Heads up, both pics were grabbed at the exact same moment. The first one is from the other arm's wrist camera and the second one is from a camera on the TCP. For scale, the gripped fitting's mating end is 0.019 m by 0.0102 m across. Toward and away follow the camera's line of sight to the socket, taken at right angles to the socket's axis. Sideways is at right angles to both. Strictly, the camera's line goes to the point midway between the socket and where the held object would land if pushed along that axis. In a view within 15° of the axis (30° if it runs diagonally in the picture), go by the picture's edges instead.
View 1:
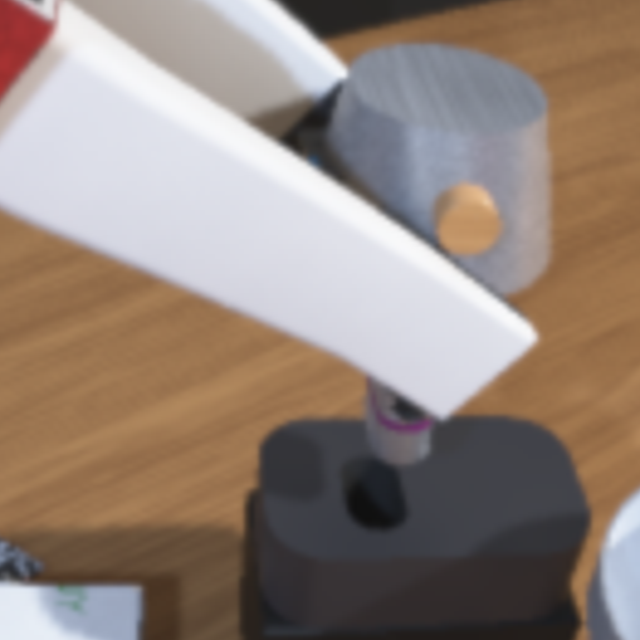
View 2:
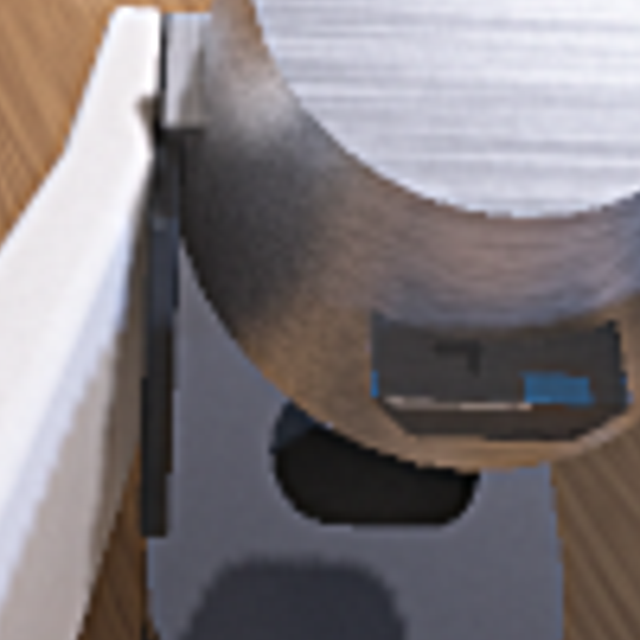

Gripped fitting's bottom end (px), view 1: [394, 431]
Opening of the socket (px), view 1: [373, 492]
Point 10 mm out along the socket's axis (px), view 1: [379, 453]
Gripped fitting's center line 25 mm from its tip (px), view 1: [412, 320]
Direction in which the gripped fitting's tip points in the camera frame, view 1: [-0.03, 0.68, 0.73]
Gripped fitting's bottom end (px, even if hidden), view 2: [389, 372]
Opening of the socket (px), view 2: [374, 455]
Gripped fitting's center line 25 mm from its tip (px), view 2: [417, 258]
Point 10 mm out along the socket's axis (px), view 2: [384, 418]
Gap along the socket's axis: 16 mm
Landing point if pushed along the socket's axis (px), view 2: [374, 431]
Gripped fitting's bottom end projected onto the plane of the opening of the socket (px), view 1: [383, 492]
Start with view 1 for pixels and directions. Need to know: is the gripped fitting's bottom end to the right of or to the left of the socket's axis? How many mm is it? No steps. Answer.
2 mm right
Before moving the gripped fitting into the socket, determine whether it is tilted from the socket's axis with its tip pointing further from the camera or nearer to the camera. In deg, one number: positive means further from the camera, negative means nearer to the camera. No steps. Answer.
-0.1
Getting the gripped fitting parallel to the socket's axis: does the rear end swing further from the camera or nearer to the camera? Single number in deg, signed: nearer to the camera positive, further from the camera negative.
0.1
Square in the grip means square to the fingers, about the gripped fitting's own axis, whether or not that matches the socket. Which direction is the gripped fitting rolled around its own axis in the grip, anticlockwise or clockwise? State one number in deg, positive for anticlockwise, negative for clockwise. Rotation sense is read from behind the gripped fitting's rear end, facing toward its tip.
0.0
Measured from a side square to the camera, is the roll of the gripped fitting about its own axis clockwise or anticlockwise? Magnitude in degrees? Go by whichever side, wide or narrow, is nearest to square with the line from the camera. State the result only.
15.8° anticlockwise
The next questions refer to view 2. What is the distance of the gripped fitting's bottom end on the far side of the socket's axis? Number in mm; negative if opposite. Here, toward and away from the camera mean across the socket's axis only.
2
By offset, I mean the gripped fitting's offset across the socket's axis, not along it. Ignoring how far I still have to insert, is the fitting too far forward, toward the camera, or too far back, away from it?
It's too far back.
